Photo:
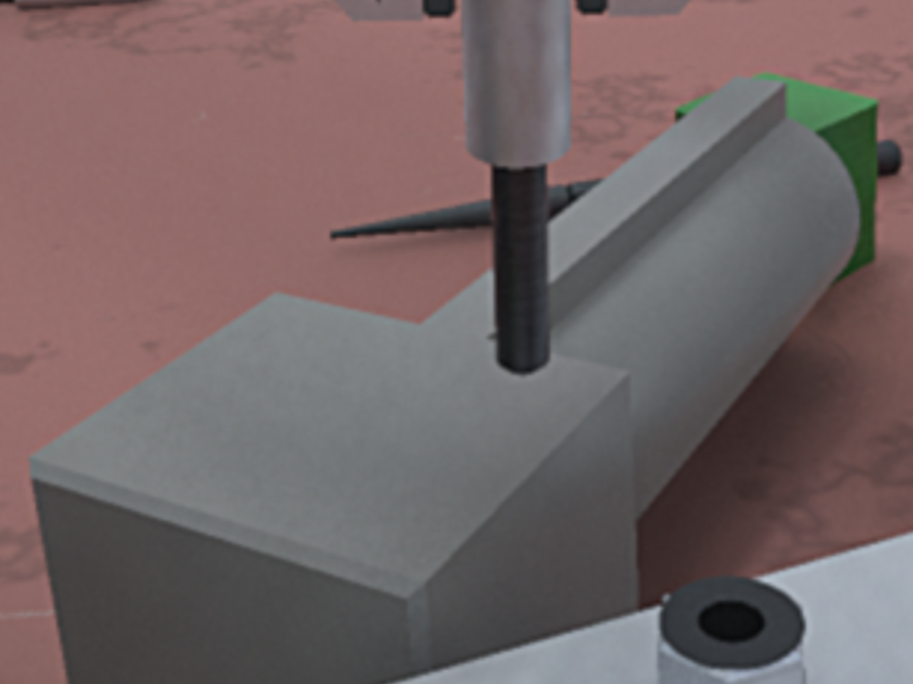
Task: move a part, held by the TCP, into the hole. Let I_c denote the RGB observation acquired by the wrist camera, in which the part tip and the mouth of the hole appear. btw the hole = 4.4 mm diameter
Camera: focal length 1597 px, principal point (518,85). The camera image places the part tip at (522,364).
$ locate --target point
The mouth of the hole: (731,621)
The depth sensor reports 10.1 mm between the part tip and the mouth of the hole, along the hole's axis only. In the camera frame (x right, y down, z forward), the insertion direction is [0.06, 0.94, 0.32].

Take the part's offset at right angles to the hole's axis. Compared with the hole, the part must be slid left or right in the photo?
Right
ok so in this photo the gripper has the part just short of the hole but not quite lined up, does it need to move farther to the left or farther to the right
farther to the right
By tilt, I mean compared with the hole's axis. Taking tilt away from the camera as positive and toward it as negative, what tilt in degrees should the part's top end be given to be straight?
+5°
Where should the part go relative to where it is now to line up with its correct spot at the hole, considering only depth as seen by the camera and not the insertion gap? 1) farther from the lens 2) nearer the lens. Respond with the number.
2
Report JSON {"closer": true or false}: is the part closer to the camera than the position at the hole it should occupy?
{"closer": false}
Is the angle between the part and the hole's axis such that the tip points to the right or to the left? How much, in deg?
2 degrees left
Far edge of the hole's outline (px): (728,600)
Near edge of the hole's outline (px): (734,644)
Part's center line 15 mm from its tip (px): (519,182)
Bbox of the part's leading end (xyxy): [503, 354, 541, 375]
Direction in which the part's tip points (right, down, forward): [0.02, 0.92, 0.40]
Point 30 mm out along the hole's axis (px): (724,196)
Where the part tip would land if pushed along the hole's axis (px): (530,484)
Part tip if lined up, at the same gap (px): (729,487)
